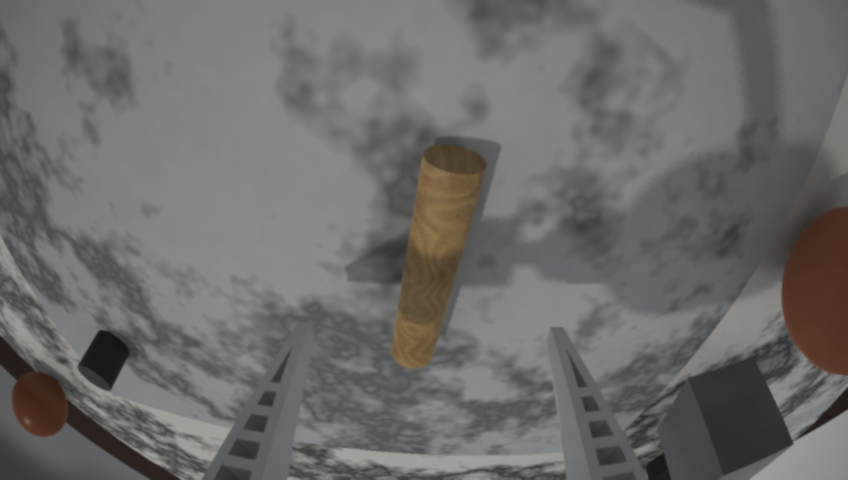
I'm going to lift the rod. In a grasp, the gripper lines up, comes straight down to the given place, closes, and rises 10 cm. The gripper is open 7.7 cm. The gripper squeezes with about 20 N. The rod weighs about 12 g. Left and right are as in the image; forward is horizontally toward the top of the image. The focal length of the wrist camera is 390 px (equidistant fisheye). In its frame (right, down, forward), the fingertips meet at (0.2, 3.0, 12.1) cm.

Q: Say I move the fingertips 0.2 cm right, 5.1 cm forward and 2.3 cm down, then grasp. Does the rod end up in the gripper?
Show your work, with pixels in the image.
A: Open fingertips: (306, 155) and (569, 159)
Their height above the table: 0.3 cm
Way in: clear.
The fingers overlap it by 1.5 cm from their tips.
Width at the pads: 1.7 cm
Once gripped, the pads press on it head-on.
Weight: about 12 g
Center of mass: (429, 275), 4.1 cm horizontally from the middle of where it's gripped
The pads can hold that.
Answer: Yes

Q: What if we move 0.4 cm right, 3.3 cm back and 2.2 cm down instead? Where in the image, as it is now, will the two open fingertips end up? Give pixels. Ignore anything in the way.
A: (349, 341) and (530, 343)
